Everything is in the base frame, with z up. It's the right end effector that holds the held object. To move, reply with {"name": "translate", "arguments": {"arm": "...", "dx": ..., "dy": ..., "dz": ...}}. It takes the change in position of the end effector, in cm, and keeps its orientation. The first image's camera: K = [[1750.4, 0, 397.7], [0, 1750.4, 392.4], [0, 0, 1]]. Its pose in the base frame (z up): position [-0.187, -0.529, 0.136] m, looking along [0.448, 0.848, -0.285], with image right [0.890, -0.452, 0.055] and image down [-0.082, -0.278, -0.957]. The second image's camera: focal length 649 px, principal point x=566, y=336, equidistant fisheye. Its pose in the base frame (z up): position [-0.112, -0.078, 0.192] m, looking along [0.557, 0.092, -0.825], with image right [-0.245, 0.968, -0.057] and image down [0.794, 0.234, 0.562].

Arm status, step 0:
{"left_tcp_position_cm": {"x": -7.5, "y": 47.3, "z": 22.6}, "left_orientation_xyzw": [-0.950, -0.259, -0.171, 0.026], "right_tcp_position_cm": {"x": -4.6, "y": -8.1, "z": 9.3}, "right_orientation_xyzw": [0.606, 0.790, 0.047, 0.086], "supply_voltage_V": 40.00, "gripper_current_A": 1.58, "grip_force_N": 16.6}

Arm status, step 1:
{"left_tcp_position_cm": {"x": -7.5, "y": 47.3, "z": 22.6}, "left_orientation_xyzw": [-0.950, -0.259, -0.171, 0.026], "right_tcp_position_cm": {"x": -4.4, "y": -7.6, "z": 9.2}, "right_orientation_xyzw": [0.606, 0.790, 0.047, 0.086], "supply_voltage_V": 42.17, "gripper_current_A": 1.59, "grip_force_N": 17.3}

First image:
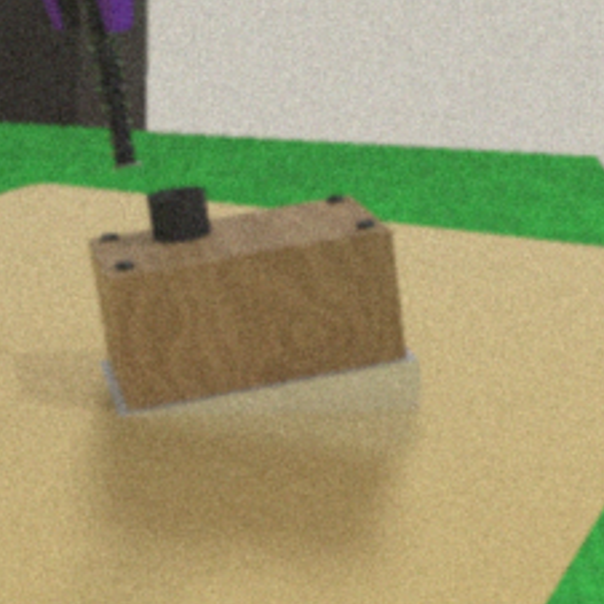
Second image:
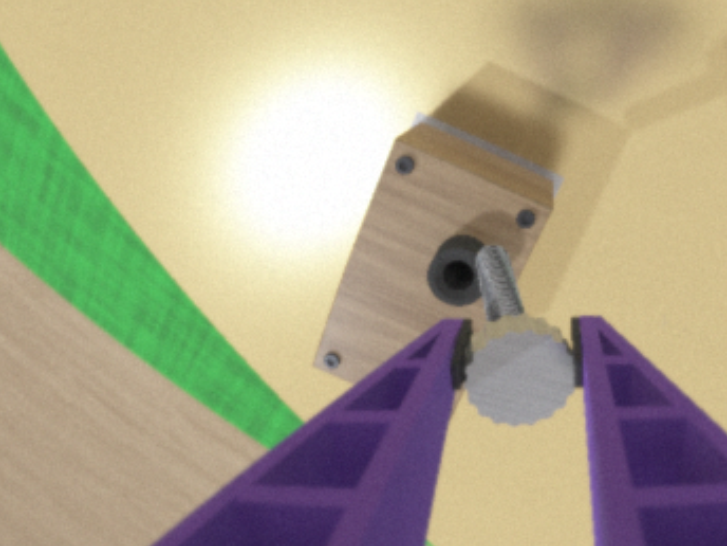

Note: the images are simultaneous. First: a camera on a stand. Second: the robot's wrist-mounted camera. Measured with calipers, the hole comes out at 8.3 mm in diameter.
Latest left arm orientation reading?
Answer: [-0.950, -0.259, -0.171, 0.026]
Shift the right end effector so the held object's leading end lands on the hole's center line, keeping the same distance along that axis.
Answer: {"name": "translate", "arguments": {"arm": "right", "dx": 1.0, "dy": -0.8, "dz": 0.2}}
